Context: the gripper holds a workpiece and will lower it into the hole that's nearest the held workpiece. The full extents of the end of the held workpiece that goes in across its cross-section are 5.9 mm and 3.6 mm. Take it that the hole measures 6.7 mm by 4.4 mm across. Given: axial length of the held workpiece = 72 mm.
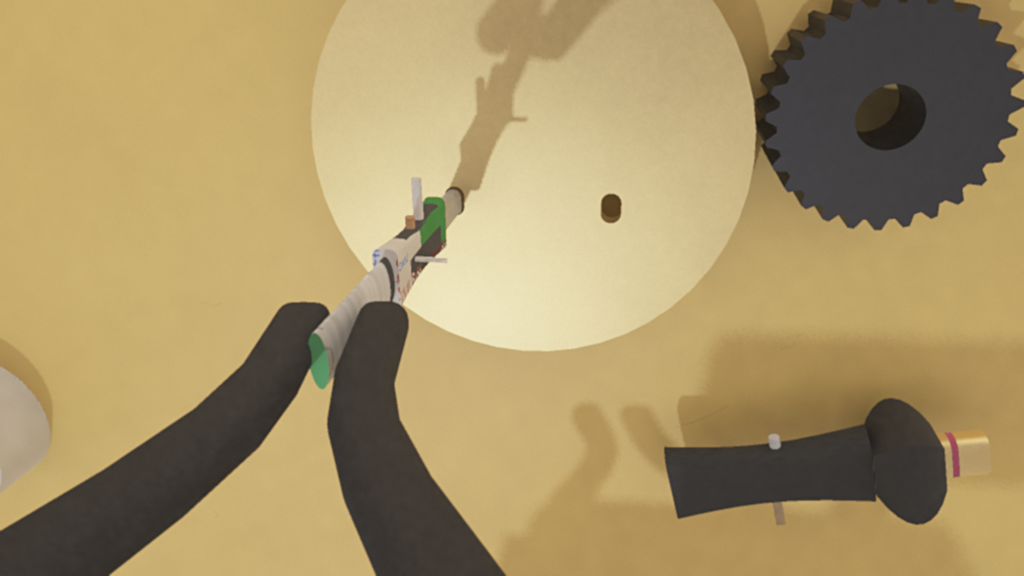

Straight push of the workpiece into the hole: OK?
Yes. It's lined up and straight, so guide it straight in.
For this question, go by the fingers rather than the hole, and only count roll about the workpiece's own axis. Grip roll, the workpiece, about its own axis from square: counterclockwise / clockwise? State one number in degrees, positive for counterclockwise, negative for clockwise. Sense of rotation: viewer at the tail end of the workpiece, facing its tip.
0.0
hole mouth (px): [454, 201]
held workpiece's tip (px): [453, 202]
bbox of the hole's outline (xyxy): [444, 186, 464, 215]
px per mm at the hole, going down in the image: 4.4
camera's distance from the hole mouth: 16.4 cm
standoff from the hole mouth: 1.1 mm
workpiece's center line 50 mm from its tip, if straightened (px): [374, 295]
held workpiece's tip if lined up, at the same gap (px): [453, 202]
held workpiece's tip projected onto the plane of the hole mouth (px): [454, 200]
